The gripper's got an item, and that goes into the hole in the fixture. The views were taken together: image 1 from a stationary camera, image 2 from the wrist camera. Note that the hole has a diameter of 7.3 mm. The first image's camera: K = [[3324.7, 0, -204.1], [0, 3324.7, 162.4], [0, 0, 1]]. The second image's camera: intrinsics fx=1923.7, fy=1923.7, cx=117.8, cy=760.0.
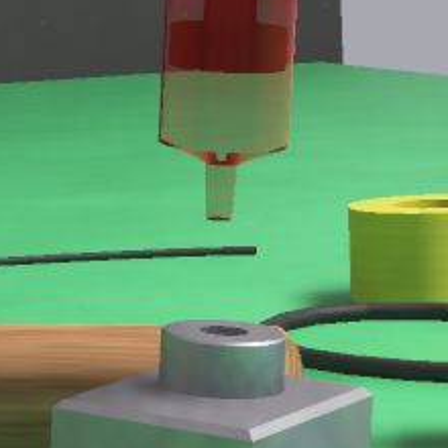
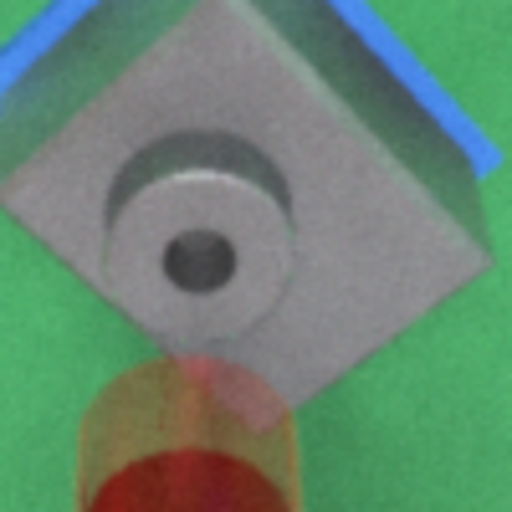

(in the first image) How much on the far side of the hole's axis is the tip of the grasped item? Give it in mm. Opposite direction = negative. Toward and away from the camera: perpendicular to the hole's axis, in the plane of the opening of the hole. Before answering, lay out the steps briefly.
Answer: The first image: tip at (219,219), hole at (223,330)
The second image: tip at (186,372), hole at (199,261)
Let g be the gap along the axis, d the offset away from the first image's camera, and s the offset to the right in the first image
s ≈ -1.6 mm
In the first image it looks 16.6 mm out along the axis: 0.98 g + 0.19 d = 16.6
In the second image it looks -1.5 mm across the axis (right is positive): -0.92 d + 0.39 s = -1.5
Solving: g = 16.8 mm, d = 1.0 mm
=> 1.0

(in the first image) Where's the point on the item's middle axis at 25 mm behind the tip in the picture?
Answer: (228,53)

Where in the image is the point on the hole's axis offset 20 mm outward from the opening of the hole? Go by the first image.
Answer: (231,199)

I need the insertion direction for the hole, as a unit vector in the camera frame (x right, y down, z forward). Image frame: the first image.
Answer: [-0.04, 0.99, 0.14]

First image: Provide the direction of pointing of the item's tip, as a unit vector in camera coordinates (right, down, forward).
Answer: [-0.04, 0.99, 0.14]

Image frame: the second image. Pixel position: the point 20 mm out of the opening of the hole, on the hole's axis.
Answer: (202,382)

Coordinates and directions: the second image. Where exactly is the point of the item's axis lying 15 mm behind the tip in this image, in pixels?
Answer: (187,473)

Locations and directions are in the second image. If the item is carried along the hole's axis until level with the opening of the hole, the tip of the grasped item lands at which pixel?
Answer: (184,272)

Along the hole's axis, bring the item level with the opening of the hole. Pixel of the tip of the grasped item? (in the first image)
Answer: (213,329)
